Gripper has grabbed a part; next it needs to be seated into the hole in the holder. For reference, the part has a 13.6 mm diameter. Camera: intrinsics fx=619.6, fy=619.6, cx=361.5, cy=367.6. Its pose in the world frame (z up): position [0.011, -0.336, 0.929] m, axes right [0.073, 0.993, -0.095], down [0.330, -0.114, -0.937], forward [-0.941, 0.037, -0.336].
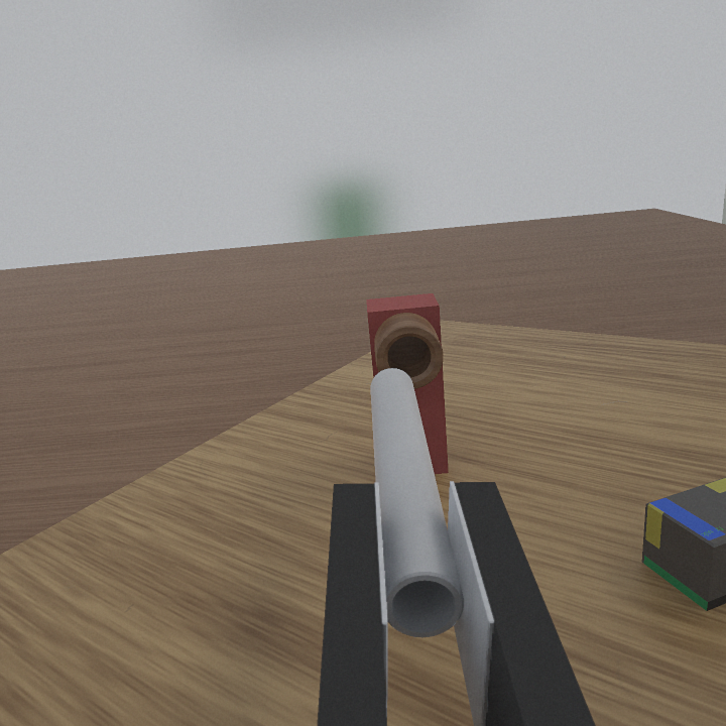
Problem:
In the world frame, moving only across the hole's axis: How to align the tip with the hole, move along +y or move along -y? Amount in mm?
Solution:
7 mm +y
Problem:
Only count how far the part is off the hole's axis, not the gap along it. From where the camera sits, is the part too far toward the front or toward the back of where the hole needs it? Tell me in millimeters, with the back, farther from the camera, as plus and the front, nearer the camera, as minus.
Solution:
+1 mm
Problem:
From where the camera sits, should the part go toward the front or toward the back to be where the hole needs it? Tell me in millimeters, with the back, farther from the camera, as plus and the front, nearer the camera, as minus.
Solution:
-1 mm
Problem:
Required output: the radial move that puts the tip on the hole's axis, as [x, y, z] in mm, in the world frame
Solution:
[0.5, 7.4, 2.0]
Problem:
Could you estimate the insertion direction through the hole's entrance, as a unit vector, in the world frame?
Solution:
[-1.00, 0.07, 0.00]
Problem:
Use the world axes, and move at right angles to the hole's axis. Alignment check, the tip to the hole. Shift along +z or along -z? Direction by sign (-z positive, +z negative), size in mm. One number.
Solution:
-2
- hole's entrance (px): [409, 358]
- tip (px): [391, 388]
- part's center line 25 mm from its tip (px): [396, 421]
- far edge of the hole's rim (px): [413, 378]
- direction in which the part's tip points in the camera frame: [-0.01, -0.34, 0.94]
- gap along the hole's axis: 21 mm
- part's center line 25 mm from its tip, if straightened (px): [396, 421]
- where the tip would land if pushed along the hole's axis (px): [388, 365]
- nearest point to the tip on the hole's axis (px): [415, 380]
